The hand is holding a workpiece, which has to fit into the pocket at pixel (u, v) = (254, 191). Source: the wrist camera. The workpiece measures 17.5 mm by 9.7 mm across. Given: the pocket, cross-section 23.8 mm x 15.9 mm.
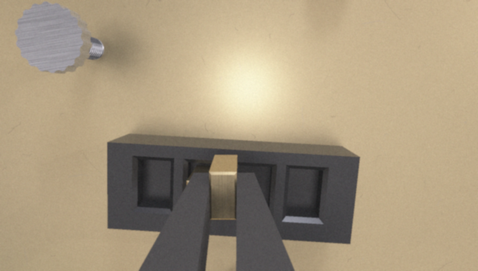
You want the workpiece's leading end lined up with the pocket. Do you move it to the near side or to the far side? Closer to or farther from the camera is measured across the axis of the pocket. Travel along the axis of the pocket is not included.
Far side
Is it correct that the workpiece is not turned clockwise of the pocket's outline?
Yes
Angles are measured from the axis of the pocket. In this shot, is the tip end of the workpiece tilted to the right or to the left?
It's tilted to the left.
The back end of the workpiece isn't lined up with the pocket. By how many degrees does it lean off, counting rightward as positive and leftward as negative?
+2°
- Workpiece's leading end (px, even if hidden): (226, 174)
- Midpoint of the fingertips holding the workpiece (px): (224, 187)
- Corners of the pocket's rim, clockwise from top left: (238, 166), (272, 168), (269, 216), (235, 214)
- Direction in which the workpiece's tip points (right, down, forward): [0.00, -0.16, 0.99]
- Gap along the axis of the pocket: 10.2 mm
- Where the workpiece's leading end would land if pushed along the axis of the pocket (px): (227, 168)
